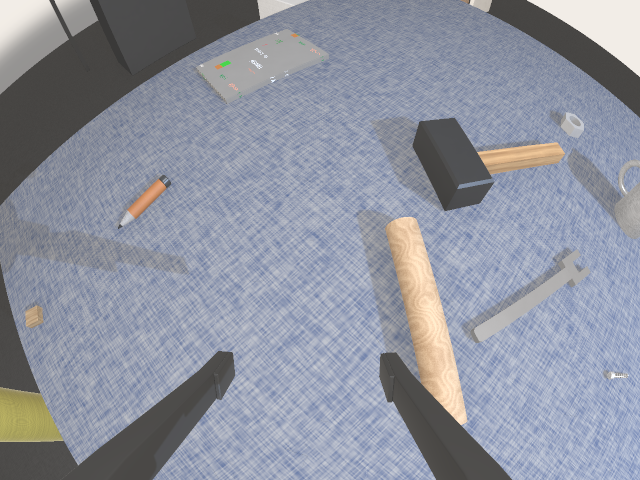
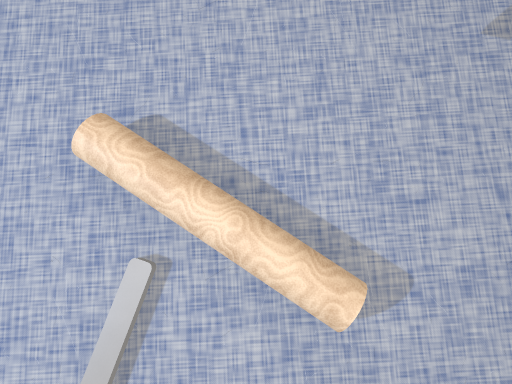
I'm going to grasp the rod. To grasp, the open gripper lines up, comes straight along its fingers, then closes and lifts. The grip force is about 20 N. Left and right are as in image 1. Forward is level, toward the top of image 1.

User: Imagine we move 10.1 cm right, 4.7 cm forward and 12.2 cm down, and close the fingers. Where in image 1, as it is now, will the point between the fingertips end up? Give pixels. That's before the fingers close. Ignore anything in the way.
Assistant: (427, 319)

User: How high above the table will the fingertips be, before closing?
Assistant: 1.9 cm

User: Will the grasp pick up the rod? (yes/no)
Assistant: yes
